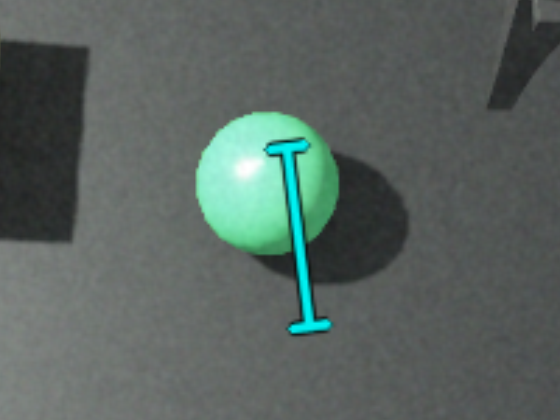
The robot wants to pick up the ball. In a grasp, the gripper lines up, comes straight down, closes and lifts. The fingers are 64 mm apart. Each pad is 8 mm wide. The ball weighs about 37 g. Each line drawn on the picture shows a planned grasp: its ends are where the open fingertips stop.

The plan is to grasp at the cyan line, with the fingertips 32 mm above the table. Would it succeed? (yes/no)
no
